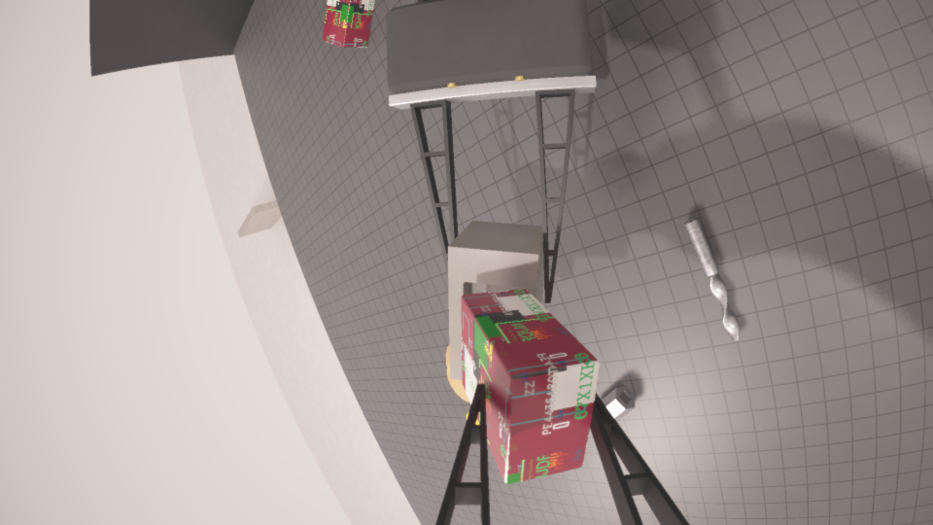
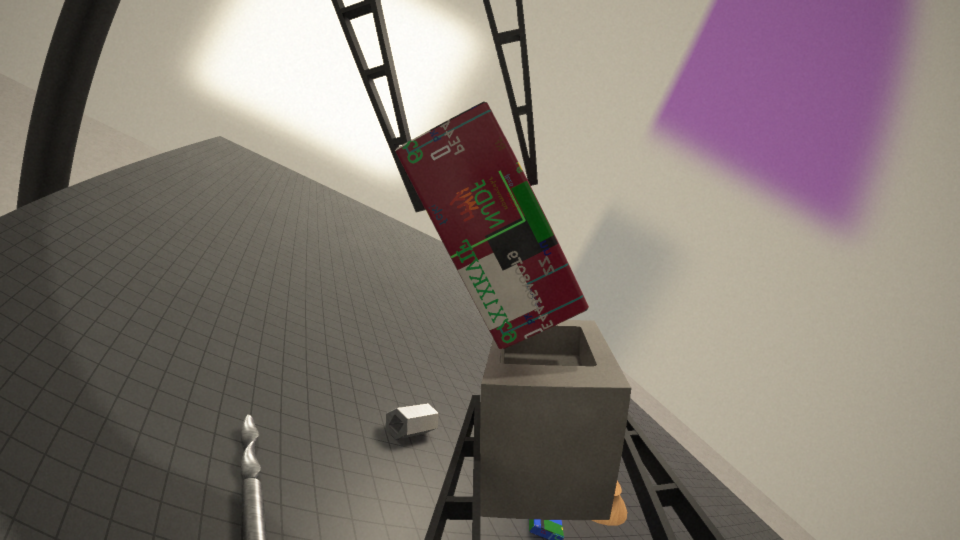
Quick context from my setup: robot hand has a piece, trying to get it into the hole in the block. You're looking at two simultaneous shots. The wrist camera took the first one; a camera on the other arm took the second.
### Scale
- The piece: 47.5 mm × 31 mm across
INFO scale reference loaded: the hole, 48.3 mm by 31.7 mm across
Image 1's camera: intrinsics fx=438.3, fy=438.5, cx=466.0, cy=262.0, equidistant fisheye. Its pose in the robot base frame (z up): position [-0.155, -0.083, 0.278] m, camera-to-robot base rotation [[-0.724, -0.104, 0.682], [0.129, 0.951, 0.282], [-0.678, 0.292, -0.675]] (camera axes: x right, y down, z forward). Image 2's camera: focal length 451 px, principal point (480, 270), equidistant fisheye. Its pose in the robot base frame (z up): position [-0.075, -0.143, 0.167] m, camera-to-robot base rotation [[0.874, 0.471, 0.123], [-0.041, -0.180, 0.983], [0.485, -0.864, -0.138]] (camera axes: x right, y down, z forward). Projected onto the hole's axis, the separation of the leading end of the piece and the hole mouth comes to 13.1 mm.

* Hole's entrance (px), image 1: (493, 329)
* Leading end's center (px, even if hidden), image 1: (493, 338)
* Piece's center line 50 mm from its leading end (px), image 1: (531, 397)
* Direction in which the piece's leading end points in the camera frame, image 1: [-0.23, -0.29, 0.93]
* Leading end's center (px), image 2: (540, 309)
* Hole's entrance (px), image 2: (545, 342)
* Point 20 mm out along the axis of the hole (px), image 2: (548, 289)
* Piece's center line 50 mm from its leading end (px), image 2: (476, 182)
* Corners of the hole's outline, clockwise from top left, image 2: (505, 323), (580, 326), (597, 366), (498, 363)
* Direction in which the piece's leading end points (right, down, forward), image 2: [0.46, 0.88, 0.14]
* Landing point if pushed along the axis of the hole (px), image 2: (539, 344)
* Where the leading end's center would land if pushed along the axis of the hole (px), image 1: (499, 325)
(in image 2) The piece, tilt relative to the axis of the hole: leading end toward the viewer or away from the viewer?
Away
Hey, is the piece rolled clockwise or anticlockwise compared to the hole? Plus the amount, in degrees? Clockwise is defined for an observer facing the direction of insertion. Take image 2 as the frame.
Anticlockwise, 1°
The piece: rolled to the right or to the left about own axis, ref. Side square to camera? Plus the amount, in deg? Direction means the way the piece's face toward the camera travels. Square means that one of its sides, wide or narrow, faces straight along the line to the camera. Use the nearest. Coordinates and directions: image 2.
Left, 5°
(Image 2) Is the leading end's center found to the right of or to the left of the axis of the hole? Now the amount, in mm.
Left, 2.4 mm
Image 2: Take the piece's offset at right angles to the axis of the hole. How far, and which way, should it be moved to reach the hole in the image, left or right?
2.4 mm right
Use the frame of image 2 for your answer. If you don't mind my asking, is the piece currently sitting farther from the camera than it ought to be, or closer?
closer
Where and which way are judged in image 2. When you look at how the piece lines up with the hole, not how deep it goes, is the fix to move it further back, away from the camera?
Yes
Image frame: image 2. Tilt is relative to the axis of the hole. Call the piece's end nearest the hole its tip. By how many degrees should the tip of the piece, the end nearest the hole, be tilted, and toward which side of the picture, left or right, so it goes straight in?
28° to the left
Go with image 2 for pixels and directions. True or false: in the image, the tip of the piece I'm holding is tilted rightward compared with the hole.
True
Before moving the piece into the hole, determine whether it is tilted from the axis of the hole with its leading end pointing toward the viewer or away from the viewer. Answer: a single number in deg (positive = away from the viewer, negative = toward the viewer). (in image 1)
+13
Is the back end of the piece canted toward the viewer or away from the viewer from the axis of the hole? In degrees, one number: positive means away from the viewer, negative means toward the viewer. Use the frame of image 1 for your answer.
-13
